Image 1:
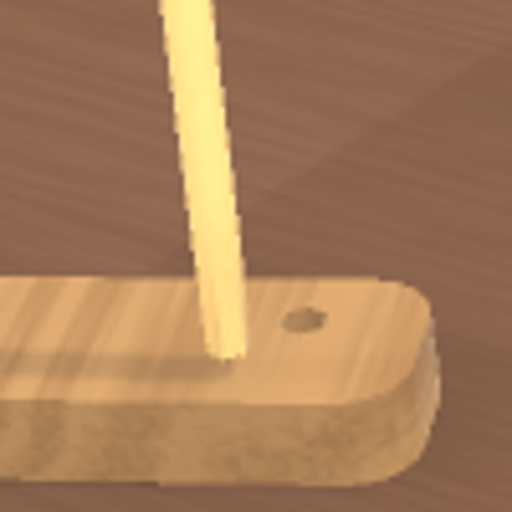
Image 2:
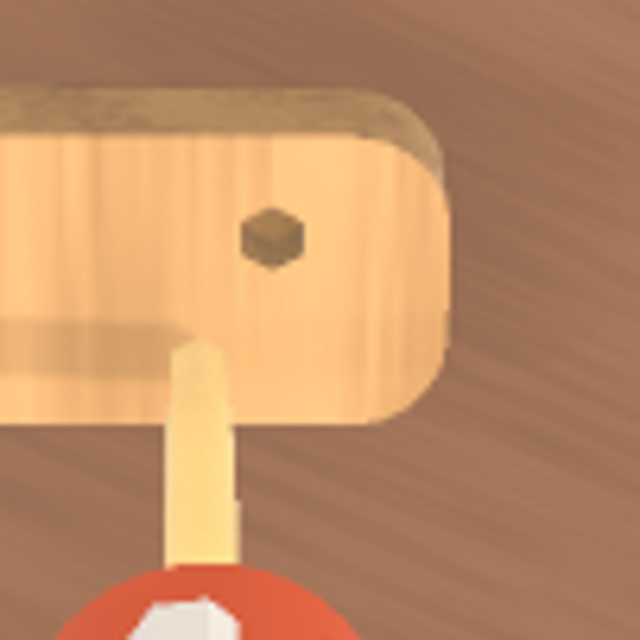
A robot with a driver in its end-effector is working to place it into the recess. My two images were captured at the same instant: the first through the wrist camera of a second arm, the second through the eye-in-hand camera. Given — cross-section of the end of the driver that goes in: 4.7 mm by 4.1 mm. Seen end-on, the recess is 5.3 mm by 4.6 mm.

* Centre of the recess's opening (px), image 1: [303, 320]
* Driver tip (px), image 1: [229, 350]
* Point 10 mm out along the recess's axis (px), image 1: [290, 237]
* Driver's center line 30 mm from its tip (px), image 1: [195, 77]
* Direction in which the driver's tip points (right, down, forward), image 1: [0.04, 0.80, 0.59]
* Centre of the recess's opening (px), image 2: [272, 238]
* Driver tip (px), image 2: [198, 365]
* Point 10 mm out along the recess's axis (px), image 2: [272, 294]
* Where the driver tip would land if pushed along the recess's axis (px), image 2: [198, 352]
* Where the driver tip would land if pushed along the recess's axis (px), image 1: [233, 369]
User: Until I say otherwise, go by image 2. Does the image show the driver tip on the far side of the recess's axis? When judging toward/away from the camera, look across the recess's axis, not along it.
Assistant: Yes
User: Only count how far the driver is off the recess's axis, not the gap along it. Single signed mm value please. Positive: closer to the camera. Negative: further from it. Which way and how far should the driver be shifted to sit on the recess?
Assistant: 9.4
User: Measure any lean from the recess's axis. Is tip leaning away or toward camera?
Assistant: away
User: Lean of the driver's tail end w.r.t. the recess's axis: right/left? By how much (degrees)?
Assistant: Right, 1.6 degrees
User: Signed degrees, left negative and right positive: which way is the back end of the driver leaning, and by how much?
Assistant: +1.6°
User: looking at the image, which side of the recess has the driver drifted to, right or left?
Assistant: left
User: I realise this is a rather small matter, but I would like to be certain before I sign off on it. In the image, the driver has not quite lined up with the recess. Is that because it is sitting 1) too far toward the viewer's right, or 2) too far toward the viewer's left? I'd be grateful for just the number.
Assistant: 2
